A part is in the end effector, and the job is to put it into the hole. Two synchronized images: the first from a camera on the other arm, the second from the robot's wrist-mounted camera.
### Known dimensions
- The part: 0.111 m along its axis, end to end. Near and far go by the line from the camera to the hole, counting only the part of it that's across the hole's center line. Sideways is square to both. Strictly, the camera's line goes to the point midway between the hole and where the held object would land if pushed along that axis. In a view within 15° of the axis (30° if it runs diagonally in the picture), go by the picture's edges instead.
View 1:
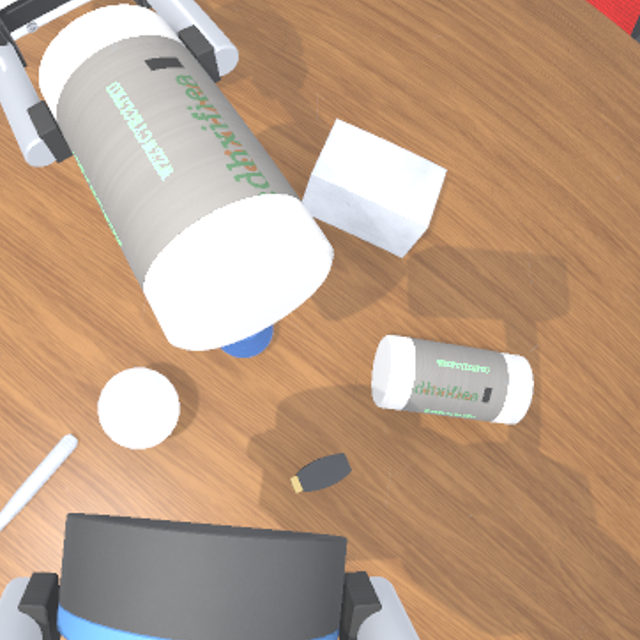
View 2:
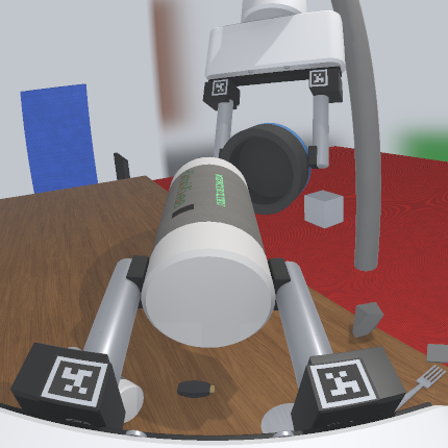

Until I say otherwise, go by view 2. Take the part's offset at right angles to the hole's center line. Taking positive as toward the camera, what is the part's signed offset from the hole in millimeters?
-5.1 mm

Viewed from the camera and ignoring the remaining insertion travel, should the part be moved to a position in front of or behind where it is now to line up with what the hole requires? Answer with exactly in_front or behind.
in_front

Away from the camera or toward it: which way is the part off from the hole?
away

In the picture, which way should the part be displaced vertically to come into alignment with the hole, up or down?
Down

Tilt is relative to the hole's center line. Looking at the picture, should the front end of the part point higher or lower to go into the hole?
lower

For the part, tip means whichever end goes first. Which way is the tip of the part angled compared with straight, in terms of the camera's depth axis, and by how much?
Away from the camera, 25.1°

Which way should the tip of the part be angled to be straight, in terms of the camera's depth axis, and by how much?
Toward the camera, 25.1°
